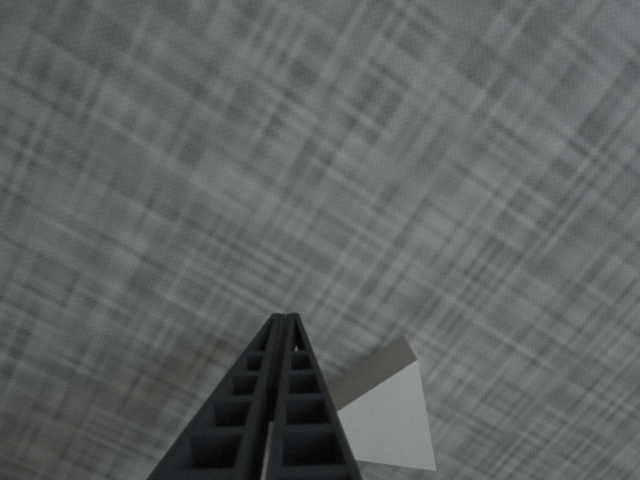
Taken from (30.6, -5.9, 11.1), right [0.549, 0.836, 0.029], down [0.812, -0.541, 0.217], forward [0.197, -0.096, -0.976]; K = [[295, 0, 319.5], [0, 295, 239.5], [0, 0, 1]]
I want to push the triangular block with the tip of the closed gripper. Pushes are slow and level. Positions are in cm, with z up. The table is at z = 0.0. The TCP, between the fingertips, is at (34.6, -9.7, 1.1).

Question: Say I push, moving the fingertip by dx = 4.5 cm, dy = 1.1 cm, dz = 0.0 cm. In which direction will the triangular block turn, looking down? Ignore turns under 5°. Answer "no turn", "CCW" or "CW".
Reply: CW
